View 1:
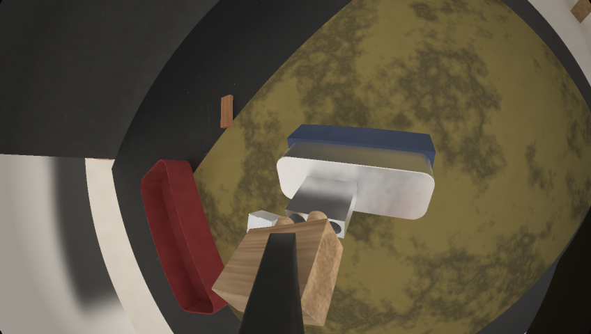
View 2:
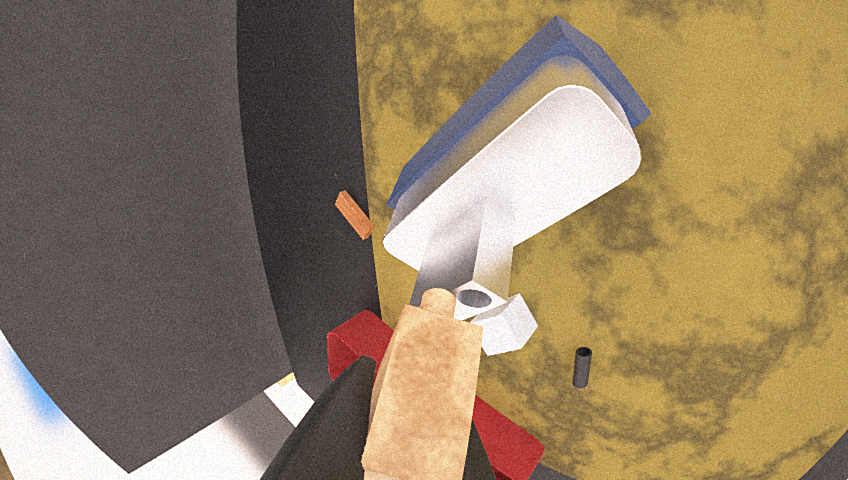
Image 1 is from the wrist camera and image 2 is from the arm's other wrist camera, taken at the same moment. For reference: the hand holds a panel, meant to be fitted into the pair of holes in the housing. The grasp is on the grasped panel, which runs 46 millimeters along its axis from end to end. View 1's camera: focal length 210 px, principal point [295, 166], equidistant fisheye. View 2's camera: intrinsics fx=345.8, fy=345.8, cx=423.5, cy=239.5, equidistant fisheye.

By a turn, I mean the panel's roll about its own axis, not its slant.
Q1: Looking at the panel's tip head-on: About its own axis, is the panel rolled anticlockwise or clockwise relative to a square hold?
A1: Clockwise
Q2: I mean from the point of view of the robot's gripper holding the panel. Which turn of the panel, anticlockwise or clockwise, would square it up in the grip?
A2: Clockwise
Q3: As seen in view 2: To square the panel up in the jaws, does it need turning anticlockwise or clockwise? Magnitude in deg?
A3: Clockwise, 25 degrees
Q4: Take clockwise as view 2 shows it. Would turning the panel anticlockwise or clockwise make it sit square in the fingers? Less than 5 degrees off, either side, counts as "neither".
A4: Clockwise
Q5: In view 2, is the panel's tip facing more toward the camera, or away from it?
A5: Away
